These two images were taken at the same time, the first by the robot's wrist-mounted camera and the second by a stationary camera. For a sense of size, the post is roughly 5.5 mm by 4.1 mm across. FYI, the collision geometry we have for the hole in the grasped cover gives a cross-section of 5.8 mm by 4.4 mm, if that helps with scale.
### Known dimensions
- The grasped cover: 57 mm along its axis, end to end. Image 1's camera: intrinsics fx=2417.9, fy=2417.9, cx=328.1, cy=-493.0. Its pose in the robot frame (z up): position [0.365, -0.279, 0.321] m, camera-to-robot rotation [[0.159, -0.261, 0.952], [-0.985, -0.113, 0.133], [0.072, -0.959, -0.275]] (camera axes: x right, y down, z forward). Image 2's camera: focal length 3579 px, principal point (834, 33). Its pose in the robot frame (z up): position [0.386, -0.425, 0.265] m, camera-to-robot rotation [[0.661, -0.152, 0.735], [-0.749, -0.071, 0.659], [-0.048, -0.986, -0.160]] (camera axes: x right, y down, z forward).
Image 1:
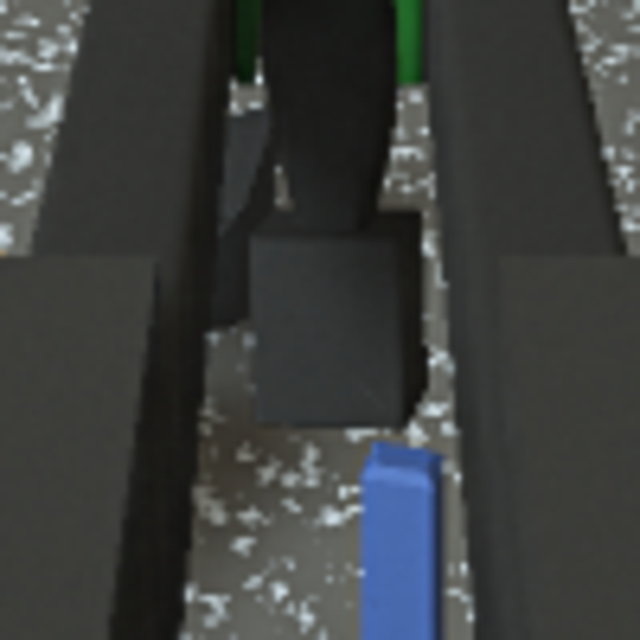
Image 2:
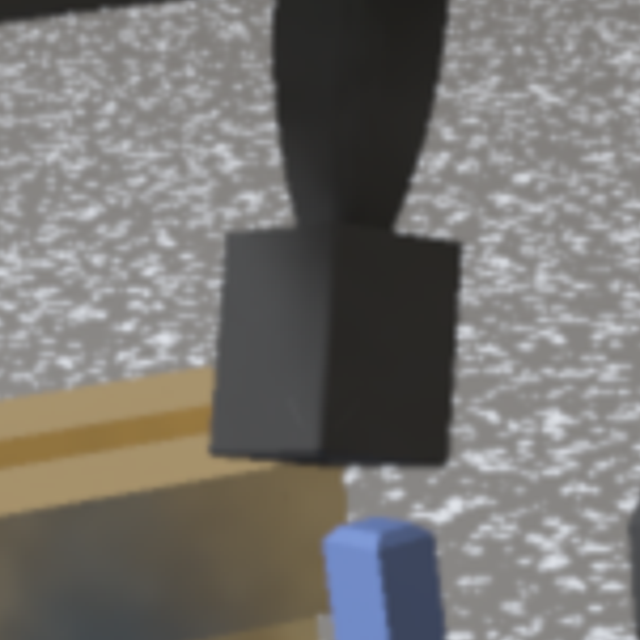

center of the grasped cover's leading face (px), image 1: (343, 408)
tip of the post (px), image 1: (403, 457)
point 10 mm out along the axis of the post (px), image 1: (402, 338)
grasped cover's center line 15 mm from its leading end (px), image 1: (336, 203)
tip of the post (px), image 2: (377, 524)
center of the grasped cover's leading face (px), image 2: (328, 462)
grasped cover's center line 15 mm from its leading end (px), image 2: (346, 212)
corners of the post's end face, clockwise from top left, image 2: (339, 526), (376, 516), (415, 523), (378, 533)
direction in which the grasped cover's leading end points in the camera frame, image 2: [-0.05, 0.98, -0.18]
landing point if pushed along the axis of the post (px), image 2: (335, 516)
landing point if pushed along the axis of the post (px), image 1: (343, 446)

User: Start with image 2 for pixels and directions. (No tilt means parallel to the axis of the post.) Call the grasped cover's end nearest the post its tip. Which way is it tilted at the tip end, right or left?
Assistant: left

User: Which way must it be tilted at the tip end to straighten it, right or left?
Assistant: right

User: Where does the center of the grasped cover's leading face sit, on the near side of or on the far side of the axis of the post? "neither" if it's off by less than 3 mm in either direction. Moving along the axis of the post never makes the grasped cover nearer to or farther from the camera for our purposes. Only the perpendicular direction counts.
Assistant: far side

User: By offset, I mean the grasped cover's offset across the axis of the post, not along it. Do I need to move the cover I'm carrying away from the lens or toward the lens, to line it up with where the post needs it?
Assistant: I need to move it toward the lens.

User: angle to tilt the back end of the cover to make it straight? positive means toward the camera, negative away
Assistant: +14°

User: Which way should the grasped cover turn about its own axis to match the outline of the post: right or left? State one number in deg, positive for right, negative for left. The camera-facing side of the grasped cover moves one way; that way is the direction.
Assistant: -3
